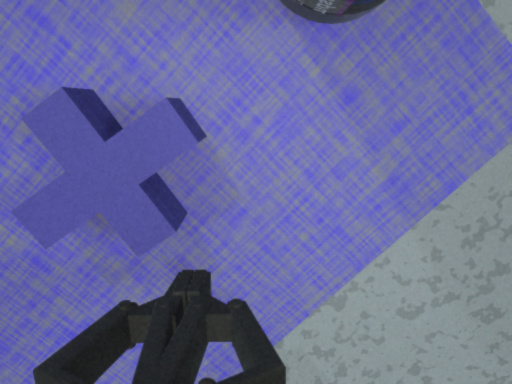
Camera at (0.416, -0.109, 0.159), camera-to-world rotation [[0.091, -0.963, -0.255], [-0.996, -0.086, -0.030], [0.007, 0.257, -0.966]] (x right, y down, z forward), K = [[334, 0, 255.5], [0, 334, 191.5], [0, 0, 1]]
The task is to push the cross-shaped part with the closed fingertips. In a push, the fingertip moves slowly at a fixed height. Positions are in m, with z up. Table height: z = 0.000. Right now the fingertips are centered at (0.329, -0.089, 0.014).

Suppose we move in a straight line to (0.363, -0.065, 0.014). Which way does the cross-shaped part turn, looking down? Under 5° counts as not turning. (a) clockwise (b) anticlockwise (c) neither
c
